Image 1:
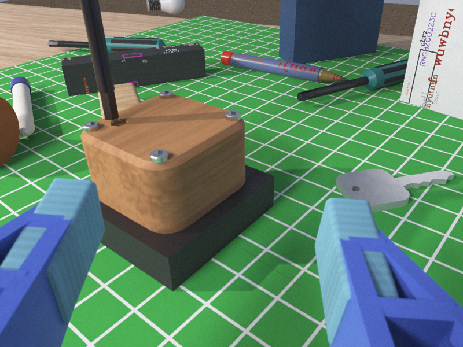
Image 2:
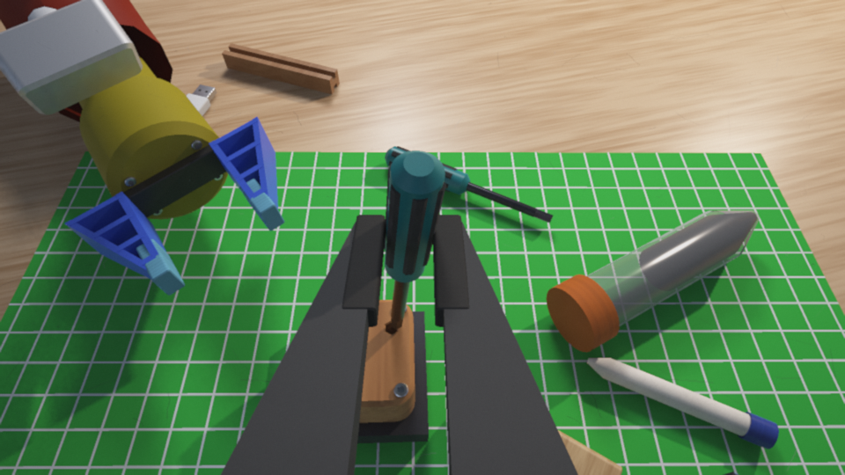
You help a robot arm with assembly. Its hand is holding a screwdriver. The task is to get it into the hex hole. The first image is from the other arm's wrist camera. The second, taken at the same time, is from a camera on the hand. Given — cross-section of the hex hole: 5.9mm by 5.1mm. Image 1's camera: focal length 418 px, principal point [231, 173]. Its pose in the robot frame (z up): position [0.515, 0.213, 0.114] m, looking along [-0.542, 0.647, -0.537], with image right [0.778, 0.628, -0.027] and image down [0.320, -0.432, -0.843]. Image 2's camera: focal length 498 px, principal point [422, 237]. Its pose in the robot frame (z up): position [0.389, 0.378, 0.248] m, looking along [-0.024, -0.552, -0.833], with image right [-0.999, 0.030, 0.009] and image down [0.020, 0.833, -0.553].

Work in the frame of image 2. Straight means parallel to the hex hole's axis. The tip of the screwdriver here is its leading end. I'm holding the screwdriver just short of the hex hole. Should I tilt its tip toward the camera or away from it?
Toward the camera.

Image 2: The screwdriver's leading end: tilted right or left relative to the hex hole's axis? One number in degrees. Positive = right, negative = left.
-4

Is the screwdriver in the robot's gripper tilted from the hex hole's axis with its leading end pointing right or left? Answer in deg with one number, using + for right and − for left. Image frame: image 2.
-4

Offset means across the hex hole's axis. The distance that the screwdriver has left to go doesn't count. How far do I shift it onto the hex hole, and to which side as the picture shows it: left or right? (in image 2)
2 mm to the left

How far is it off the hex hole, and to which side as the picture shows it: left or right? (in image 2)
2 mm to the right

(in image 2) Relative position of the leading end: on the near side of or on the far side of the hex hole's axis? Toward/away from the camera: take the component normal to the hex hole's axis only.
far side
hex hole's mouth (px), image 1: [119, 122]
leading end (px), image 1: [111, 118]
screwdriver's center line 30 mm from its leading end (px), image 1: [94, 29]
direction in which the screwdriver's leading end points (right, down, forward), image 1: [0.05, 0.89, 0.45]
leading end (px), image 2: [396, 323]
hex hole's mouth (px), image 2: [391, 327]
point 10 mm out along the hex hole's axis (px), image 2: [390, 318]
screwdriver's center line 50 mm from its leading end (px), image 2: [403, 271]
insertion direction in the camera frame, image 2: [-0.01, 0.55, 0.83]
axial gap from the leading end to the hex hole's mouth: 2 mm
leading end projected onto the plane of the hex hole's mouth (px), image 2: [396, 325]
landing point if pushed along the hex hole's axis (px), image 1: [112, 122]

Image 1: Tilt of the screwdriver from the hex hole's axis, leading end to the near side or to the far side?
near side
